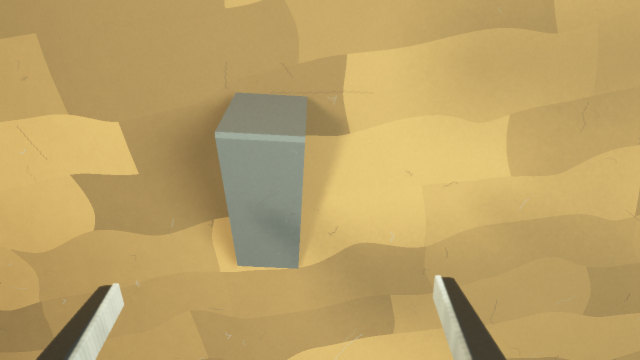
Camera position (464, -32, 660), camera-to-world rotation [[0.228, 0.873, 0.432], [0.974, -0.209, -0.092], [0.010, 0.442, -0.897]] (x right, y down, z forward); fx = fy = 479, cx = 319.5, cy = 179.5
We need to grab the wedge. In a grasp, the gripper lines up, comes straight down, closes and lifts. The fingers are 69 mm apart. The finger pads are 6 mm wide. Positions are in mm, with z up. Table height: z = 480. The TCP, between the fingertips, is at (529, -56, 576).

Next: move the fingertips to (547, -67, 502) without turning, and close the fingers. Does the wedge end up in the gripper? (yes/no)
yes

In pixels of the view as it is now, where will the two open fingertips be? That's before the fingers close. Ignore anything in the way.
(185, 209) and (367, 204)

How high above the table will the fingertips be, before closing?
22 mm

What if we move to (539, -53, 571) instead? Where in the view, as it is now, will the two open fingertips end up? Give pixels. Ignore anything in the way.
(157, 310) and (445, 303)

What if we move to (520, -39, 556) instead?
(201, 201) and (480, 194)
